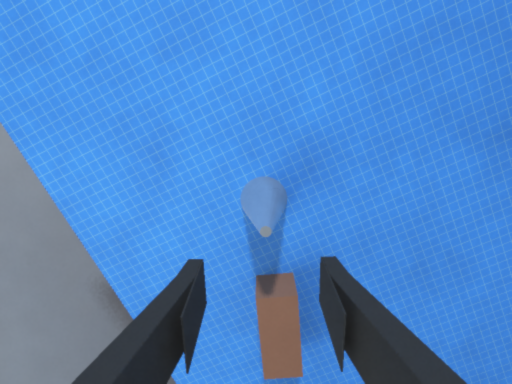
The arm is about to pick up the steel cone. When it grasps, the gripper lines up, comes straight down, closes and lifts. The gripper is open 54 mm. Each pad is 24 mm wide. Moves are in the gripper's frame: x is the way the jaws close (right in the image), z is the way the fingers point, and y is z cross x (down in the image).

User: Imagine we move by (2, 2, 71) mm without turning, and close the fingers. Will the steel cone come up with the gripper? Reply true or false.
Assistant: true

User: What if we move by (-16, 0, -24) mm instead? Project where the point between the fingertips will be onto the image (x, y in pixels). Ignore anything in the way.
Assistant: (224, 313)

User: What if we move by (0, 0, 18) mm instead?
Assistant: (261, 262)

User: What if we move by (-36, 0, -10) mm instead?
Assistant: (180, 294)

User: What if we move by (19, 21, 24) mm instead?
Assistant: (295, 289)
